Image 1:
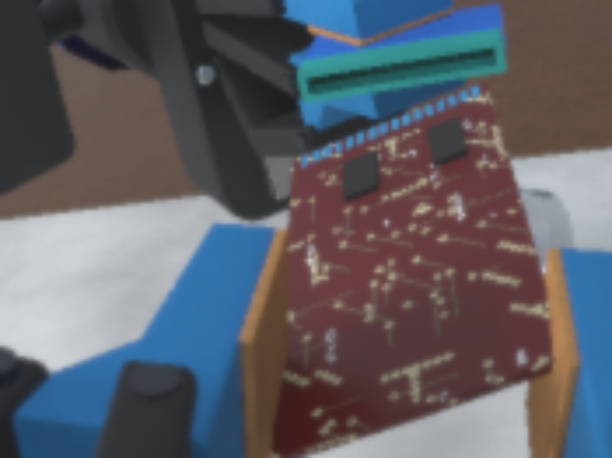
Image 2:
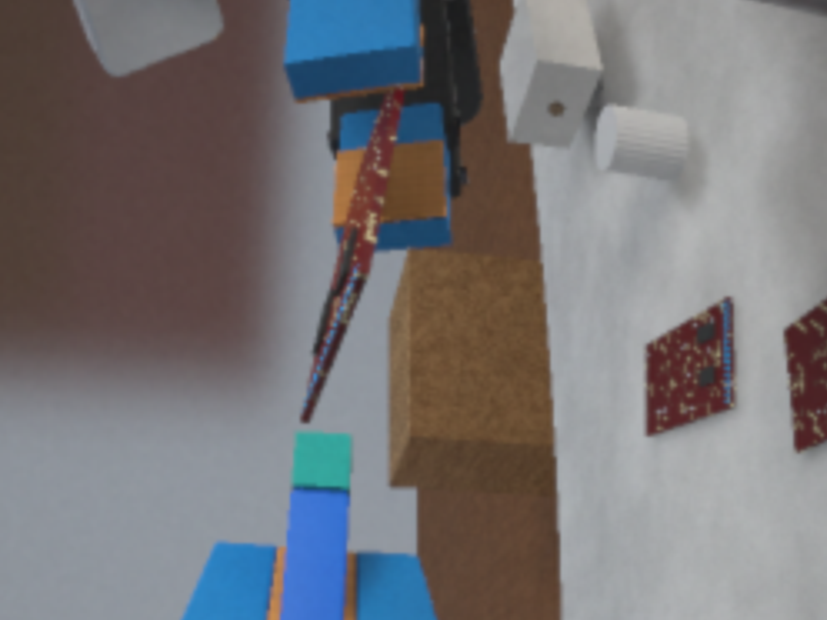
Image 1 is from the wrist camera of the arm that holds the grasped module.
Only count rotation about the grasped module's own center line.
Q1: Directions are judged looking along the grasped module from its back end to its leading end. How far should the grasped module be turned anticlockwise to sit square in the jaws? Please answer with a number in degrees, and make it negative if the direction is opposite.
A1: -26
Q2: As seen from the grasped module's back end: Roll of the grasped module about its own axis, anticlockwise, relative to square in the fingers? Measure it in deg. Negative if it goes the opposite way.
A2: 26
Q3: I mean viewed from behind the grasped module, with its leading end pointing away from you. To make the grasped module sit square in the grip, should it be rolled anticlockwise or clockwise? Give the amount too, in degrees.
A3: Clockwise, 26°
